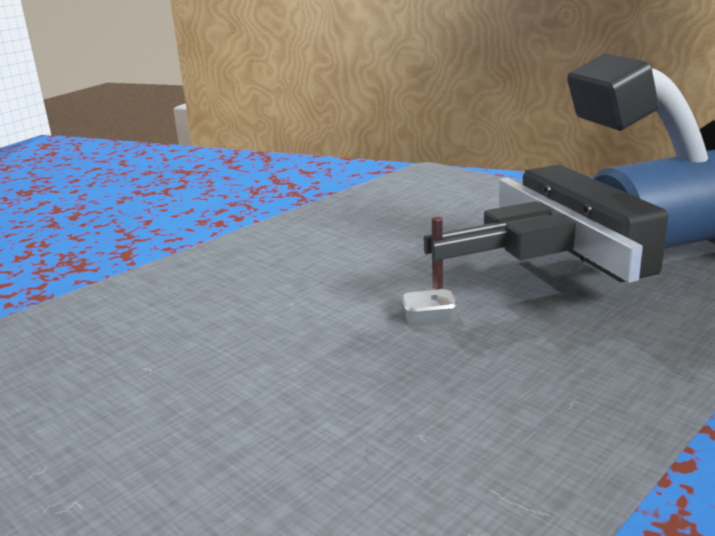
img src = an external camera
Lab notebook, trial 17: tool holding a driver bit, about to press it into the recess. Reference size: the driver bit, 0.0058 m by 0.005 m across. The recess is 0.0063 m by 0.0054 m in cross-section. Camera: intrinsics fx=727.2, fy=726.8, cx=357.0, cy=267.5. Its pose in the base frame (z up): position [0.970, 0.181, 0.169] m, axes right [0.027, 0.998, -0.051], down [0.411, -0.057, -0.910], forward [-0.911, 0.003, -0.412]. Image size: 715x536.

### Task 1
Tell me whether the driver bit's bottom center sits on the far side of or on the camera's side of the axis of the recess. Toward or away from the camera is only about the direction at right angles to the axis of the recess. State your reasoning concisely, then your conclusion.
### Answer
Bottom at (437,287), recess at (435,297)
Gap along the axis ≈ 4.5 mm
Pushed straight in, it lands at (437,295)
Its miss has a component of 1.6 px away from the camera
Scale that way ≈ 0.93 px/mm
Offset = 1.6 / 0.93 = 1.7 mm
=> far side

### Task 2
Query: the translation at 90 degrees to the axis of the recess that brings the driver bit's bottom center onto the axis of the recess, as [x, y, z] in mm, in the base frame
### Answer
[1.5, -1.5, 0.0]

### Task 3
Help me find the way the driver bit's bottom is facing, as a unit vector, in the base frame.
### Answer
[0.01, 0.00, -1.00]

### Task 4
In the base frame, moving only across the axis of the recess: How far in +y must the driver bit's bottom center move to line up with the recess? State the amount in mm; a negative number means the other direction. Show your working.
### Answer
Move right ≈ -1.3 mm, along [0.12, 0.99, 0.00]
Move away from the camera ≈ -1.7 mm, along [-0.99, 0.12, 0.00]
y: -1.3 × 0.99 + -1.7 × 0.12 = -1.5 mm
=> -1.5

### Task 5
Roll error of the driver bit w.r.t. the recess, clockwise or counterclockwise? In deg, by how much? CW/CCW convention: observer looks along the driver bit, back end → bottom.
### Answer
Can't tell exactly from this view: somewhere between 6° counterclockwise and 45° counterclockwise. I'd look again from closer, or from another side.

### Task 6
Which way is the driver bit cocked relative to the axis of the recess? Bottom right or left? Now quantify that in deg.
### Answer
0°
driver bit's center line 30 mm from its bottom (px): (437,229)
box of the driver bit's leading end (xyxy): [432, 285, 443, 289]
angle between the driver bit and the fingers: 90°
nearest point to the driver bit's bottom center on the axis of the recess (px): (435,288)
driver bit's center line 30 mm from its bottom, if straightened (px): (437,229)
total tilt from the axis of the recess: 0°
